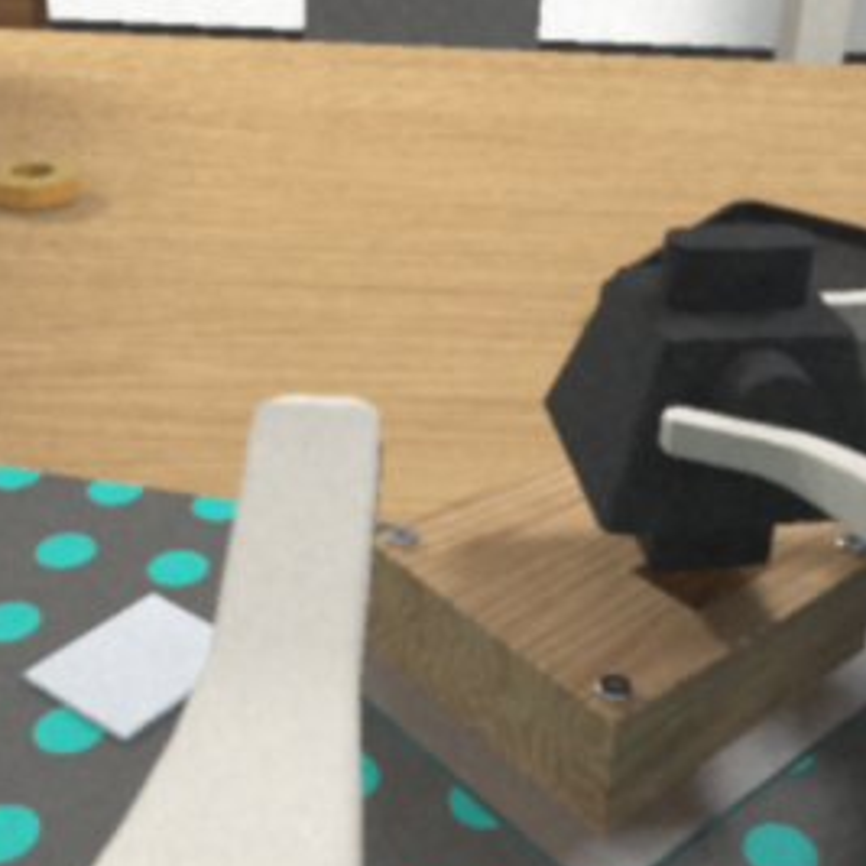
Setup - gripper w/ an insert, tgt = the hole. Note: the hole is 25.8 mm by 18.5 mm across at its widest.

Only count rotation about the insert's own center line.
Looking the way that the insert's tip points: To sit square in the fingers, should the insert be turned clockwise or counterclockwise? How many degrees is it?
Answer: clockwise, 30.0°

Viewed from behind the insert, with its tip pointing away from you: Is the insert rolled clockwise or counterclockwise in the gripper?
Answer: counterclockwise
